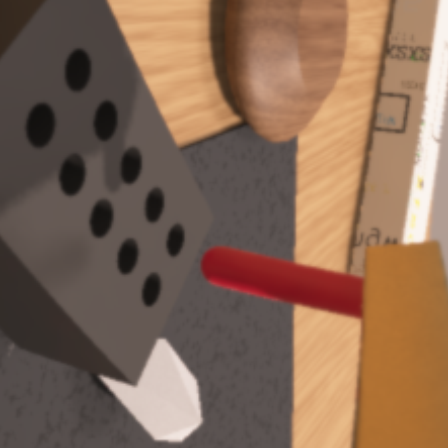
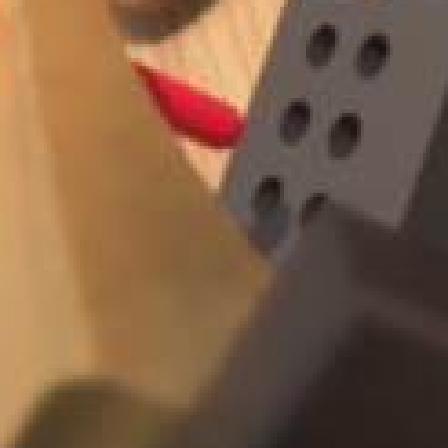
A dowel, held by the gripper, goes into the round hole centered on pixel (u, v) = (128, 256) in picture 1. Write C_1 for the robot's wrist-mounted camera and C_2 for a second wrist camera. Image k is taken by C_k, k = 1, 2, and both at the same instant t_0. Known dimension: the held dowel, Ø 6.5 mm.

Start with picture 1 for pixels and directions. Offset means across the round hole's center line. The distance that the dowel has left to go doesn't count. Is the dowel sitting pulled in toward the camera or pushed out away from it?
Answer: Pulled in toward the camera, 4.5 mm.
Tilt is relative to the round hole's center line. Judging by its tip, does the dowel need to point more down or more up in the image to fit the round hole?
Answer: down
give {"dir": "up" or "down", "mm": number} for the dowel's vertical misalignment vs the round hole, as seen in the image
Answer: {"dir": "up", "mm": 1.9}
